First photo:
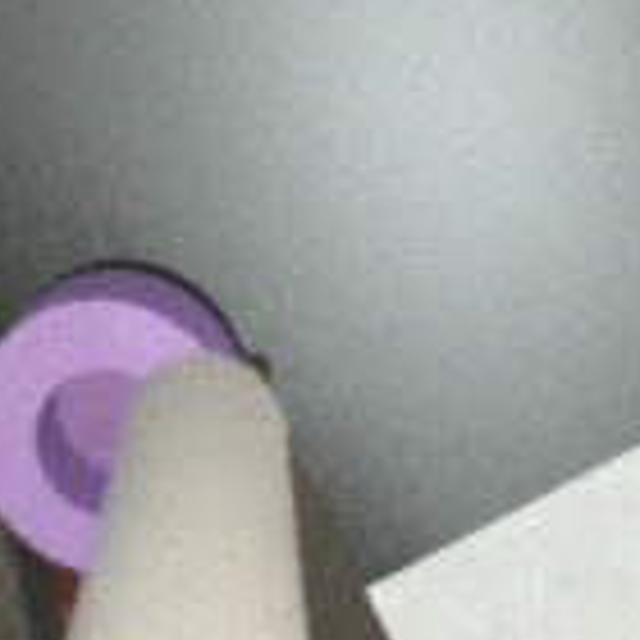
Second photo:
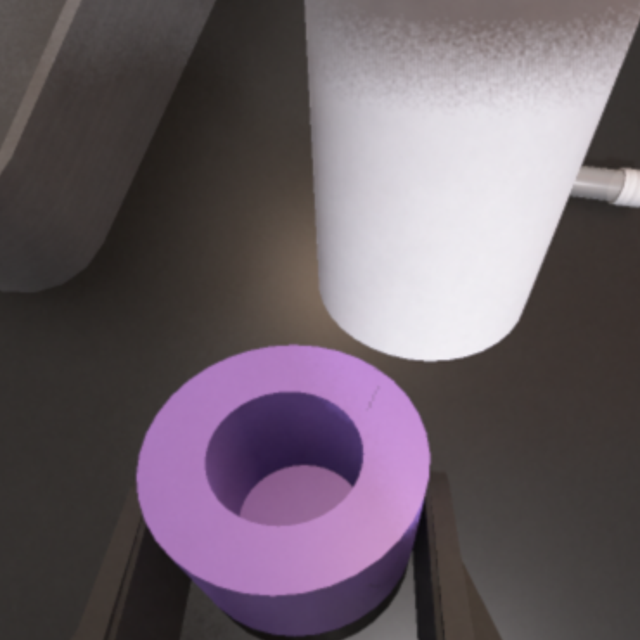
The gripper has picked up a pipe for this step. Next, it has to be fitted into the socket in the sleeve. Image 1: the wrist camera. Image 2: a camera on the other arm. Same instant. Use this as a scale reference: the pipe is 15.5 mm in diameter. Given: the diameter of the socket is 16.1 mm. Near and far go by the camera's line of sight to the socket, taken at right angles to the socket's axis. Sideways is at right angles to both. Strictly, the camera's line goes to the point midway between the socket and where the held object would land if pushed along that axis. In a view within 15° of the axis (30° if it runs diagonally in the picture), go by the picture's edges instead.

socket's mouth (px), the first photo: (109, 446)
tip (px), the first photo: (205, 436)
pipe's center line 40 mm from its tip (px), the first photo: (193, 594)
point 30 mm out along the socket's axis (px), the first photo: (72, 543)
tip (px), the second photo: (422, 281)
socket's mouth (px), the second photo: (284, 454)
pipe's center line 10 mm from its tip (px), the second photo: (446, 135)
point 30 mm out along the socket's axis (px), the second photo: (199, 125)
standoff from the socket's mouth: 17.4 mm
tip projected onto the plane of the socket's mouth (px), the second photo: (404, 420)
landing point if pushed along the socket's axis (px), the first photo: (214, 389)
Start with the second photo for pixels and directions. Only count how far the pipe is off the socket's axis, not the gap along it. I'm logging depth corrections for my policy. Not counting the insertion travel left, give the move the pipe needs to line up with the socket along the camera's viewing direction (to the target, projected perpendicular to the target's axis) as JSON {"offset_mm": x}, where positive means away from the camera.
{"offset_mm": -3.5}
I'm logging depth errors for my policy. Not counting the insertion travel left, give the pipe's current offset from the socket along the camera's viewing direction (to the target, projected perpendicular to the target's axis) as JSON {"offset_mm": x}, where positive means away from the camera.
{"offset_mm": 3.5}
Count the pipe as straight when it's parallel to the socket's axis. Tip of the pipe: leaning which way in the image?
Left
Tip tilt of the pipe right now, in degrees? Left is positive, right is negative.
+2°
